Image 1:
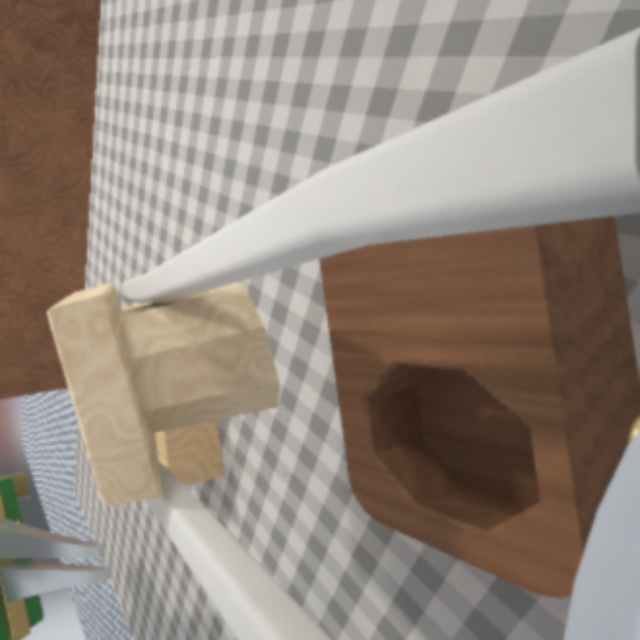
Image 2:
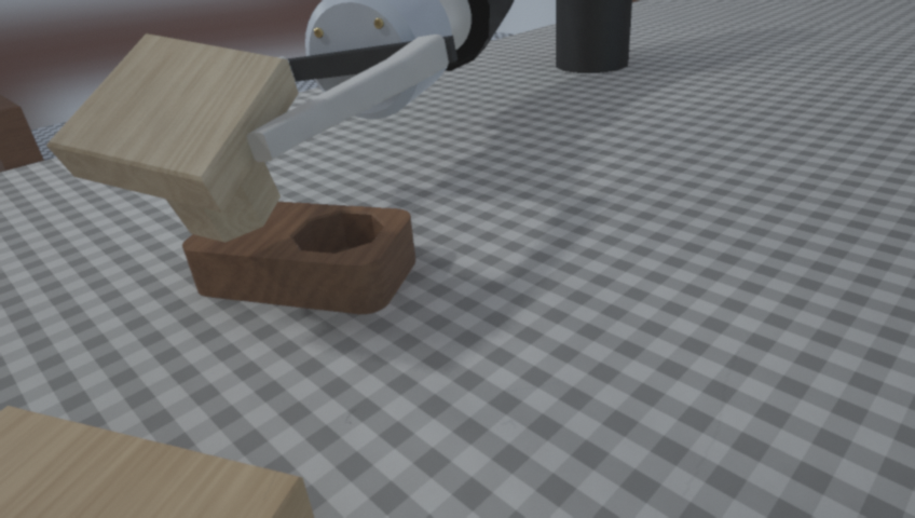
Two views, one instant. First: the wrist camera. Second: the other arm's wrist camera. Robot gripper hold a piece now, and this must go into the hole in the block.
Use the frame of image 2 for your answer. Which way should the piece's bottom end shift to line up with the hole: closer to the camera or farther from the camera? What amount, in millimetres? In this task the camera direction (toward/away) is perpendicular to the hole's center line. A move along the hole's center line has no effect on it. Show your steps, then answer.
Image 2: leading end at (231, 201), hole at (338, 230)
Image 1: leading end at (254, 341), hole at (436, 442)
Let g be the gap along the axis, d the offset away from image 2's camera, and s the offset to the right in image 2
s ≈ -39.8 mm
In image 2 it looks 18.6 mm out along the axis: 0.9 g + 0.43 d + 0.04 s = 18.6
In image 1 it looks 27.5 mm out along the axis: 0.65 g - 0.75 d - 0.11 s = 27.5
Solving: g = 26.3 mm, d = -8.1 mm
Answer: farther, 8.1 mm
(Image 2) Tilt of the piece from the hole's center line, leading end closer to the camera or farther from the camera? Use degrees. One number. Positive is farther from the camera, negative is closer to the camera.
26
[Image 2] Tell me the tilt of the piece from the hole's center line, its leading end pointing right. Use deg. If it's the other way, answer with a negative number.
8
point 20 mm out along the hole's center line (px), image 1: (373, 458)
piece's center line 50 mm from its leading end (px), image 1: (94, 379)
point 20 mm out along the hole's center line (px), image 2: (330, 189)
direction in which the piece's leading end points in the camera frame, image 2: [0.04, 0.54, 0.84]
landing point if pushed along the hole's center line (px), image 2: (247, 258)
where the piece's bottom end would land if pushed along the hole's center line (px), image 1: (325, 330)
